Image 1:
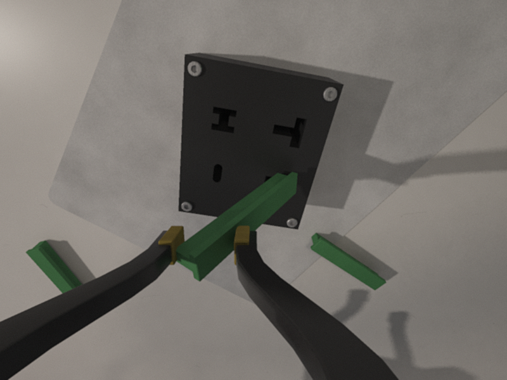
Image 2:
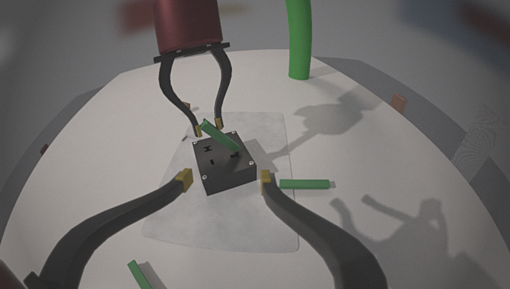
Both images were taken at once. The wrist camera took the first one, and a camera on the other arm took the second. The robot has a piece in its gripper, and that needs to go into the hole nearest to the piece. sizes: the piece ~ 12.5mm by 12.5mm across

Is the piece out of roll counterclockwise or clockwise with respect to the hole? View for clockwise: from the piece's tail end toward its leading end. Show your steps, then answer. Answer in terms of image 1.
Across its leading end, its midline runs from x=277, y=177 to x=297, y=183
Matched to the hole, that would run from x=277, y=175 to x=296, y=184
So it's rolled about 10° counterclockwise
Answer: Counterclockwise
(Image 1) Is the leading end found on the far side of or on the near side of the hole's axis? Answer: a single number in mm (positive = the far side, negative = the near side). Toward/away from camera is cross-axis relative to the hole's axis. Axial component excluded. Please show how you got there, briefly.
Image 1: leading end at x=287, y=180, hole at x=275, y=183
Image 2: leading end at x=236, y=148, hole at x=234, y=155
Let g be the gap along the axis, d the offset away from image 1's camera, and s the offset to the right in image 1
s ≈ 6.7 mm
In image 1 it looks -0.9 mm out along the axis: 0.46 g + 0.89 d - 0.04 s = -0.9
In image 2 it looks 9.5 mm out along the axis: 0.73 g - 0.56 d + 0.39 s = 9.5
Solving: g = 6.4 mm, d = -4.0 mm
Answer: -4.0
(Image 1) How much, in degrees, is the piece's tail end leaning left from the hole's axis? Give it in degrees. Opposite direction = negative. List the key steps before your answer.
Leading end at x=287, y=180
50 mm back along its center line: x=230, y=226
If it were straight, that would be at x=298, y=235
The difference has a component of 66.7 px left
At about 2.38 px/mm, that's 66.7 / 2.38 = 28.0 mm
Its tail end leans asin(28.0 / 50) = 34° that way, so its leading end points right
Answer: 34
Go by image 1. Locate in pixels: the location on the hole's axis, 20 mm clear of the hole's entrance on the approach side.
x=277, y=200
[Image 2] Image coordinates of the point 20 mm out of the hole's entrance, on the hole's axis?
x=233, y=145
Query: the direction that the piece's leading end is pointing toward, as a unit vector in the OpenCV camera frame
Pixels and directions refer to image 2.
[0.46, 0.41, 0.79]
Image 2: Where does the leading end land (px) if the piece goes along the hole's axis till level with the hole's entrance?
x=236, y=151
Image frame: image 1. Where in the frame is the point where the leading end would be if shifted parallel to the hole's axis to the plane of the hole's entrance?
x=286, y=175
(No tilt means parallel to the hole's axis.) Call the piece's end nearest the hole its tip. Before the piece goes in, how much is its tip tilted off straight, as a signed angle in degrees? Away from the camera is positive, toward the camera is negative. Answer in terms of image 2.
+18°
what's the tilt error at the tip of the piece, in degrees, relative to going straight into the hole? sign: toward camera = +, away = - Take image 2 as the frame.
-18°
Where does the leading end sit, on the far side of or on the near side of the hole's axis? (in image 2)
Far side
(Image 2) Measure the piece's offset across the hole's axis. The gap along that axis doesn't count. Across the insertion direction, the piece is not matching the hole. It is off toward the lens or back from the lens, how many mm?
Back from the lens, 7.1 mm.
